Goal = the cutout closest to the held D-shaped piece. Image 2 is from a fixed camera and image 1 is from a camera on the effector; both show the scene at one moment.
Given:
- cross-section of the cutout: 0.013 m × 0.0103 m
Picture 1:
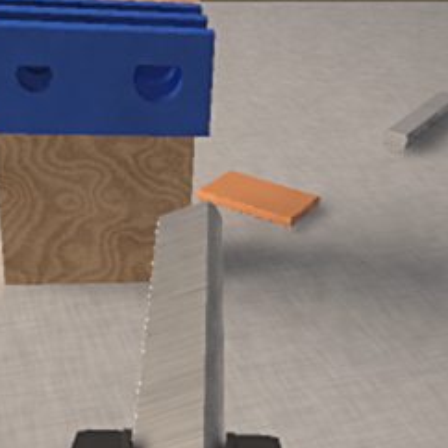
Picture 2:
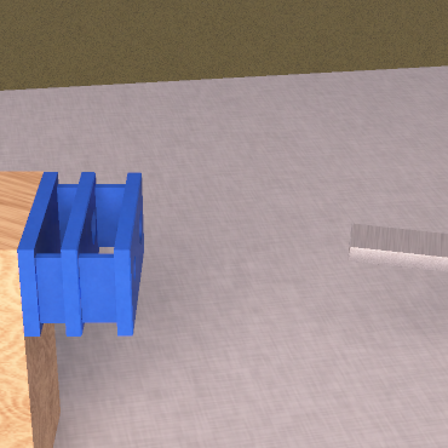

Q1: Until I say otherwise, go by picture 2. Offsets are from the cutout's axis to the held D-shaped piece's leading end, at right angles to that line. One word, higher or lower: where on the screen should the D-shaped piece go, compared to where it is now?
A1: higher
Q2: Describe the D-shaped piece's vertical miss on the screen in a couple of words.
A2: Too far down
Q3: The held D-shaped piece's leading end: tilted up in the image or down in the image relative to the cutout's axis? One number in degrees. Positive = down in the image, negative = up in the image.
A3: -6
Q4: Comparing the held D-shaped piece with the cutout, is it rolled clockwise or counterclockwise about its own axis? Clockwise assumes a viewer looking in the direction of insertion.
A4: counterclockwise
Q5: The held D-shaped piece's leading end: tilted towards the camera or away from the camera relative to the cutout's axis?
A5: away
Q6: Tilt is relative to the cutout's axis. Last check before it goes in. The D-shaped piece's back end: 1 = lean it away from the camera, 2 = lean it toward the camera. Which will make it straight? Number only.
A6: 1
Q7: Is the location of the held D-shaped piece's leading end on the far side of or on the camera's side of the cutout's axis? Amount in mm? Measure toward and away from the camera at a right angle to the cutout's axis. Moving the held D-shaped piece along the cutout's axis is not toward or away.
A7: 3.9 mm to the far side
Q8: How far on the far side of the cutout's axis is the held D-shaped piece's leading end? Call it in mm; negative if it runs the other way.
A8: 3.9
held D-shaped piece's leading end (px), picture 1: (190, 222)
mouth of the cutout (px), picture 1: (157, 79)
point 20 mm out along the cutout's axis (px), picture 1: (164, 105)
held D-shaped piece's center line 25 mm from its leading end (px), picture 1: (186, 294)
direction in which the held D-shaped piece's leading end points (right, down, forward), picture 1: [-0.05, -0.55, 0.83]
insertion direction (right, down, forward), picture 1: [-0.19, -0.50, 0.84]
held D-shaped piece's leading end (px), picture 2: (349, 242)
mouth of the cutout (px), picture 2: (140, 224)
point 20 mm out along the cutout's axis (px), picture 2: (201, 224)
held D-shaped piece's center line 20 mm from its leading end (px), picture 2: (409, 248)
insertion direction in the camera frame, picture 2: [-1.00, 0.00, -0.06]
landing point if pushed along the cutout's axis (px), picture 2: (141, 241)
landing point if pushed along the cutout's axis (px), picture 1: (161, 104)
